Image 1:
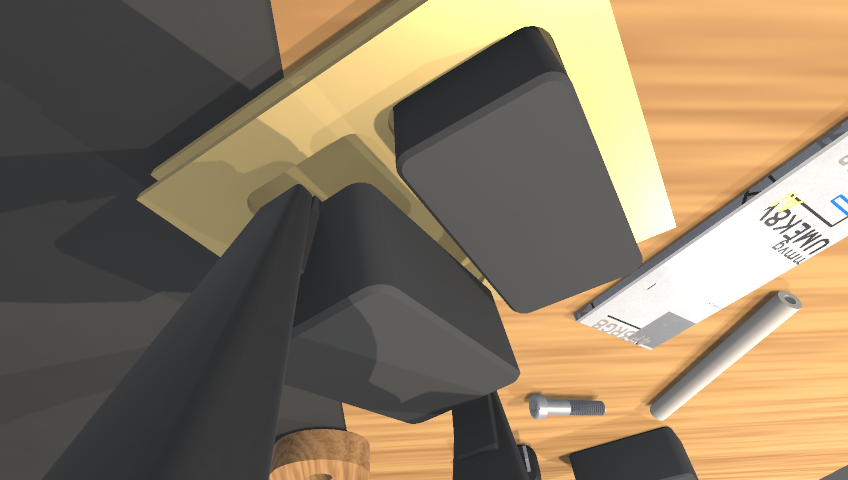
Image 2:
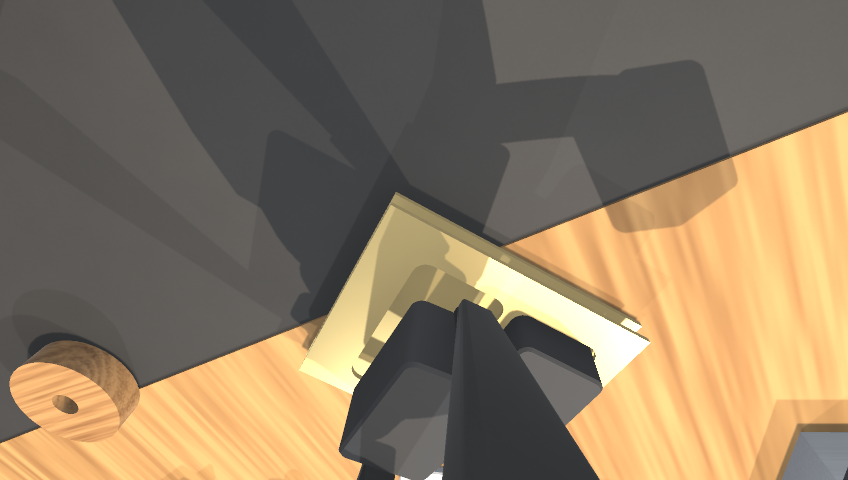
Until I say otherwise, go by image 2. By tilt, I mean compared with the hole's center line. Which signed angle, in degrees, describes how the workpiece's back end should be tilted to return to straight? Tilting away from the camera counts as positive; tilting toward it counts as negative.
-9°

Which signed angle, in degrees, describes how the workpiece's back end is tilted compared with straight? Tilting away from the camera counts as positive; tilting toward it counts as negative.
+9°

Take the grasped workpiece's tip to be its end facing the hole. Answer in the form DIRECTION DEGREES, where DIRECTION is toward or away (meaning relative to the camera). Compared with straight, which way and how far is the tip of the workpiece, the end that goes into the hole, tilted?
toward 9

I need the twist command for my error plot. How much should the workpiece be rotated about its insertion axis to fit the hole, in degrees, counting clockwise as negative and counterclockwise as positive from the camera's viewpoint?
-2°

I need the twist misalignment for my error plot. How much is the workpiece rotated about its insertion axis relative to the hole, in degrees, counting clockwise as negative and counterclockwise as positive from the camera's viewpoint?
2°

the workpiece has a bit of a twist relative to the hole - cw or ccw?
ccw

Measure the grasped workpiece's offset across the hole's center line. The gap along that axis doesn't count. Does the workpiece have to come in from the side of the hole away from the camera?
Yes

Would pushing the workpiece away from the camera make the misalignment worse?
Yes

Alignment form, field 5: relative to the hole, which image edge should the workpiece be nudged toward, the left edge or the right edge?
Left edge
